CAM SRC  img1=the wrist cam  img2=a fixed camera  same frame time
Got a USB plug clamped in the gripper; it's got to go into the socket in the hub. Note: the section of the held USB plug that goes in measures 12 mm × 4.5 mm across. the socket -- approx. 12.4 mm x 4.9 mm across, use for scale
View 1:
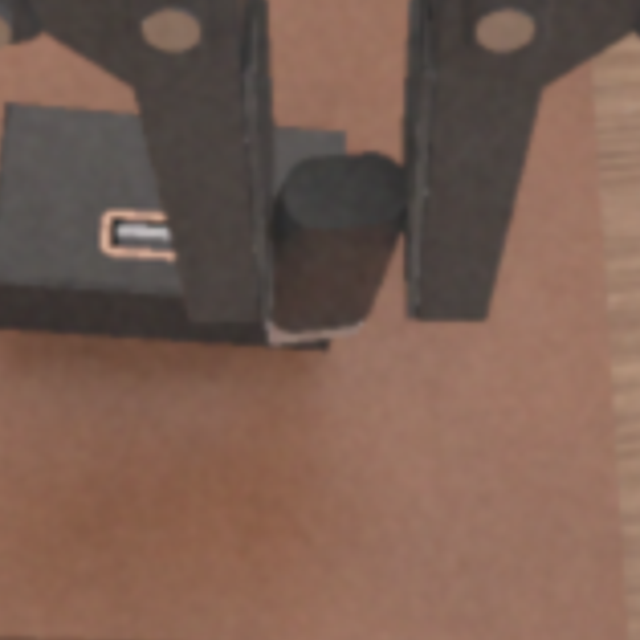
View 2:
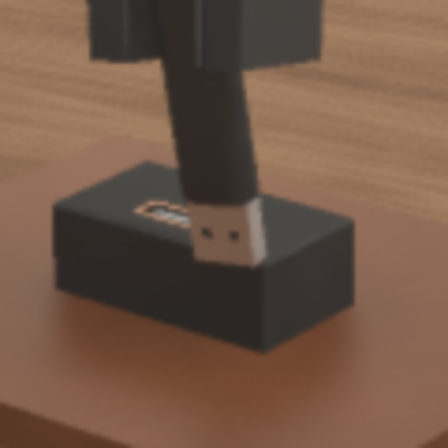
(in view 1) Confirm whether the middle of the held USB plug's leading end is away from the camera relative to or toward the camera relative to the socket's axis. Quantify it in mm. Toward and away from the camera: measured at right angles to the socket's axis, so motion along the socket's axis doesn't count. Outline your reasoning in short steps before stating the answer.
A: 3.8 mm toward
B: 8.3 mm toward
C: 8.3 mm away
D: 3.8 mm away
View 1: leading end at [312, 323], socket at [154, 235]
View 2: leading end at [230, 258], socket at [174, 214]
Let g be the gap along the axis, d the offset away from view 1's camera, and s the offset to the right in view 1
s ≈ 23.1 mm
In view 1 it looks -9.8 mm out along the axis: 0.43 g + 0.89 d - 0.12 s = -9.8
In view 2 it looks -7.6 mm out along the axis: 0.93 g + 0.25 d - 0.27 s = -7.6
Solving: g = 0.8 mm, d = -8.3 mm
Answer: B
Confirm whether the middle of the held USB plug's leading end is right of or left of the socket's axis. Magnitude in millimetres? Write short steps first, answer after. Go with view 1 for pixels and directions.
Leading end at [312, 323], socket at [154, 235]
Gap along the axis ≈ 0.9 mm
Pushed straight in, it lands at [311, 326]
Its miss has a component of 172.3 px right
Scale that way ≈ 7.45 px/mm
Offset = 172.3 / 7.45 = 23.1 mm
Answer: Right, 23.1 mm
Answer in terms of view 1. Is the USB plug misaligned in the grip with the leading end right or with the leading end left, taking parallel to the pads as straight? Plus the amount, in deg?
Left, 5°
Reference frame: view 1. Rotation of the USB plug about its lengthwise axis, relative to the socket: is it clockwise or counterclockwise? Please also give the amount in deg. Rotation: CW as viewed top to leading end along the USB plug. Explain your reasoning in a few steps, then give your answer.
Across its leading end, its midline runs from [267, 328] to [356, 318]
Matched to the socket, that would run from [267, 321] to [357, 325]
So it's rolled about 10° counterclockwise
Answer: Counterclockwise, 10°
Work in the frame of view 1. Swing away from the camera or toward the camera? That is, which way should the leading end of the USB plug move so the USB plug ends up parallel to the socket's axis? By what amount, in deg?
Toward, 8°
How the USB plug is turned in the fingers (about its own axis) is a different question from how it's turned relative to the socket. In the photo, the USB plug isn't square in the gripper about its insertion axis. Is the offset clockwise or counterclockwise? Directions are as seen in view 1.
Counterclockwise
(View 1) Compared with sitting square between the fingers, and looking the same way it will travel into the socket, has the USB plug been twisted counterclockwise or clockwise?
counterclockwise
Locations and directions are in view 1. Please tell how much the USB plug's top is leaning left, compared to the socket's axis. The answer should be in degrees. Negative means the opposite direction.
3
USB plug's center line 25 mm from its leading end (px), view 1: [325, 270]
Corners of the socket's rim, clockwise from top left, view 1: [109, 215], [201, 223], [199, 255], [106, 248]
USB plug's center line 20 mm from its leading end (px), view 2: [215, 154]
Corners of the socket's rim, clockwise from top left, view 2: [138, 210], [155, 202], [209, 218], [193, 226]
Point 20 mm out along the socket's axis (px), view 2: [173, 109]
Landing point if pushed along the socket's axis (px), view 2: [230, 262]
